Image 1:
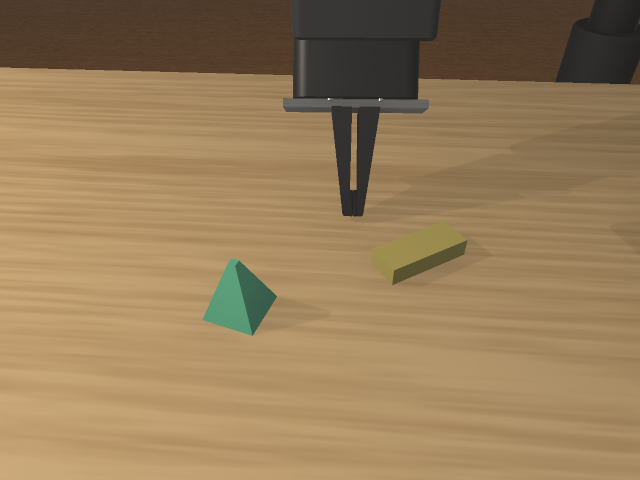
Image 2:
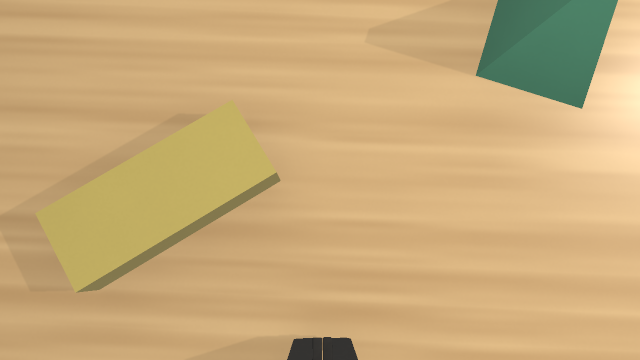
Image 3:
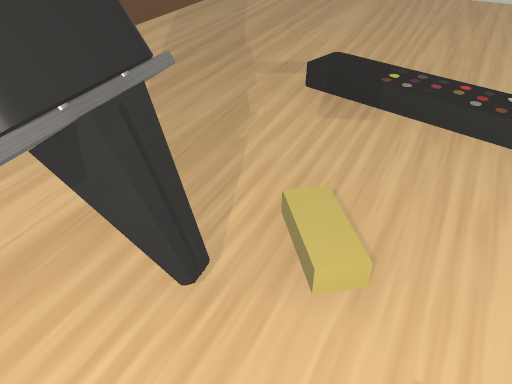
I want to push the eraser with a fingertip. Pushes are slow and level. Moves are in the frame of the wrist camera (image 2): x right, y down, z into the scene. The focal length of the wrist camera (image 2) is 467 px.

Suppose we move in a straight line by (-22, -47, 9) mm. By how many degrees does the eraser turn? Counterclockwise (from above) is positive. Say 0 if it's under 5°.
22

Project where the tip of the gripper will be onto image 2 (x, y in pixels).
(241, 163)

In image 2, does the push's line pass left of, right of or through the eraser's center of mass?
Right of it

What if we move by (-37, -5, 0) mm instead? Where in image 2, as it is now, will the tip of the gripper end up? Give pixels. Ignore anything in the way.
(180, 328)

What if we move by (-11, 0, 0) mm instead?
(280, 345)
